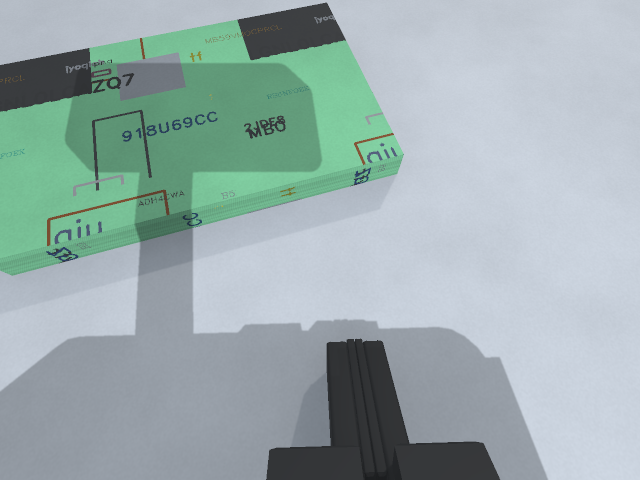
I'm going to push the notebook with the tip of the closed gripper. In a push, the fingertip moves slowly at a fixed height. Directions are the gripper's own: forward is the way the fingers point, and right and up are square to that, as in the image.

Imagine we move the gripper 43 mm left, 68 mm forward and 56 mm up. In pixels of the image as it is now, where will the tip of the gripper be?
(222, 108)

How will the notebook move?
It slides, and turns counterclockwise by about 10° (seen from above).
